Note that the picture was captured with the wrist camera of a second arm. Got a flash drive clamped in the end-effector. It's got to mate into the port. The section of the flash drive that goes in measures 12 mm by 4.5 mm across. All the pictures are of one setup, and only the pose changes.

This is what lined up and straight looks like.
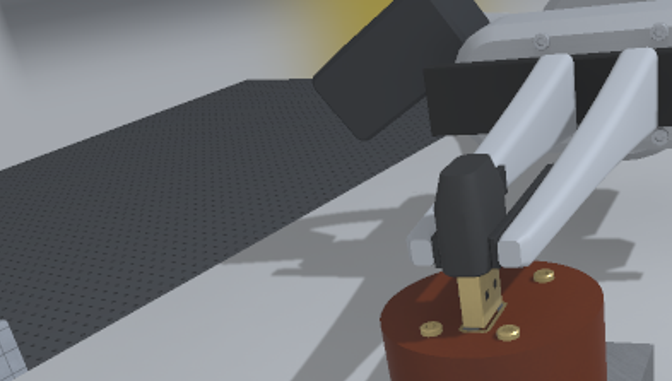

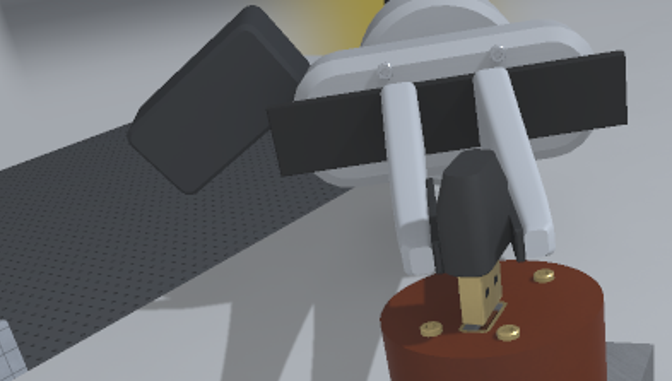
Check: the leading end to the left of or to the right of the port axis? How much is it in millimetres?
0 mm
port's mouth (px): (483, 316)
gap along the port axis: 2 mm

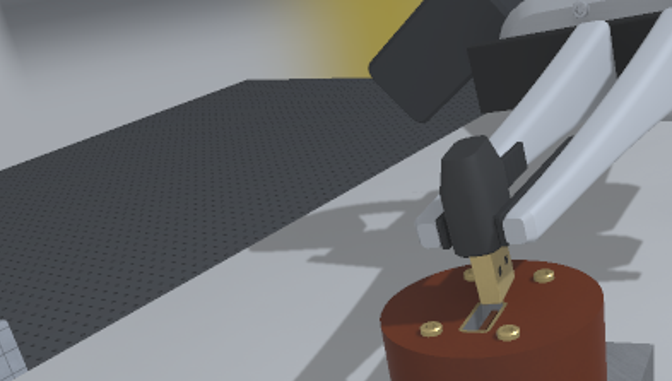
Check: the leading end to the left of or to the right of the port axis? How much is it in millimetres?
4 mm right
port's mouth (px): (483, 316)
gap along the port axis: 2 mm

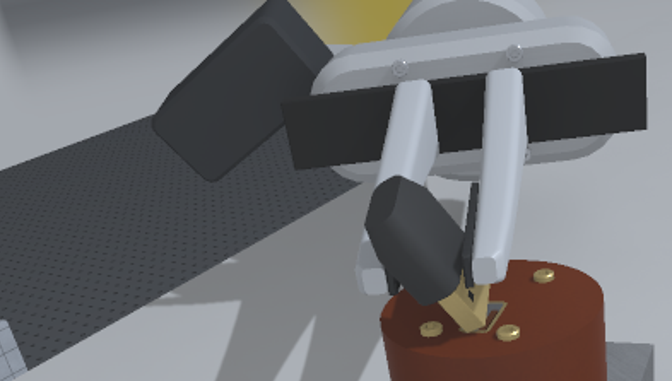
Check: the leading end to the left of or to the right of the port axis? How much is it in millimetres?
1 mm left
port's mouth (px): (483, 316)
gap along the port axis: 3 mm

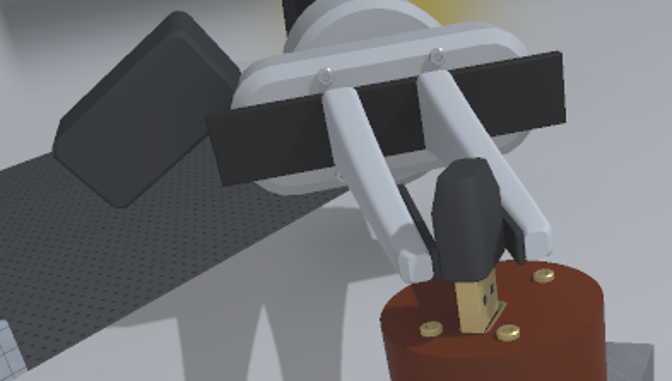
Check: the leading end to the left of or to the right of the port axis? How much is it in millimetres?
1 mm left
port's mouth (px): (483, 316)
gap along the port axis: 0 mm

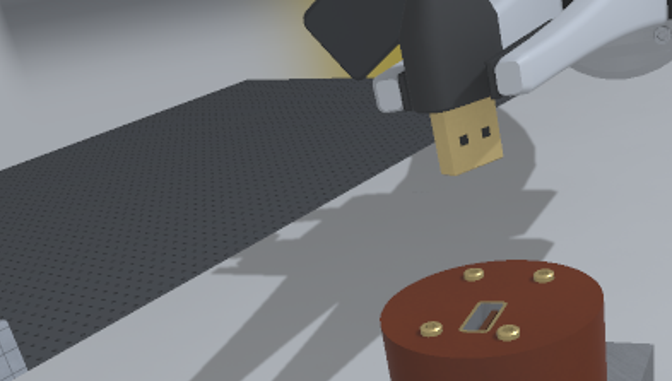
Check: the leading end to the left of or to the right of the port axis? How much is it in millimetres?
1 mm right
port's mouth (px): (483, 316)
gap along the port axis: 30 mm

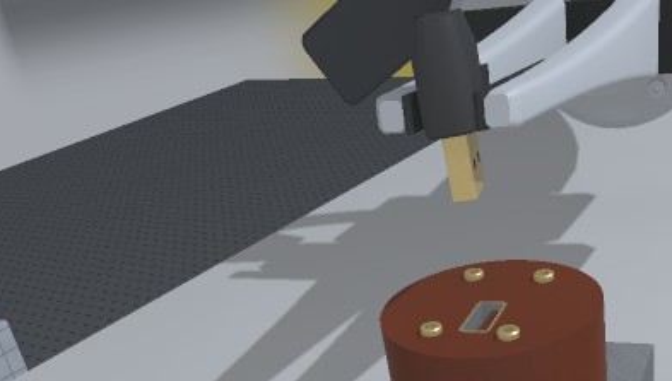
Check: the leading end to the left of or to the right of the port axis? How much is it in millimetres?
0 mm
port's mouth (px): (483, 316)
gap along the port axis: 26 mm

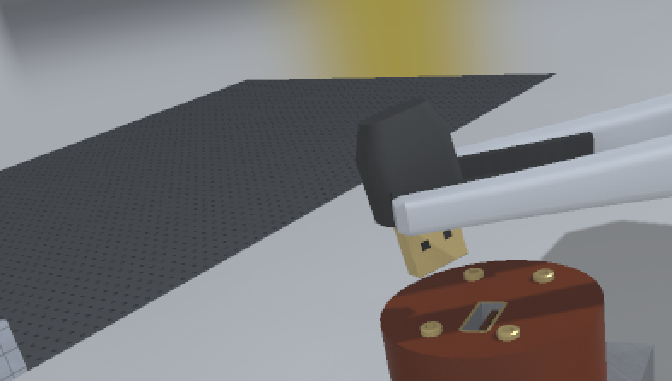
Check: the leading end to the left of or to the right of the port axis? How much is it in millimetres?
8 mm left
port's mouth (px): (483, 316)
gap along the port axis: 11 mm
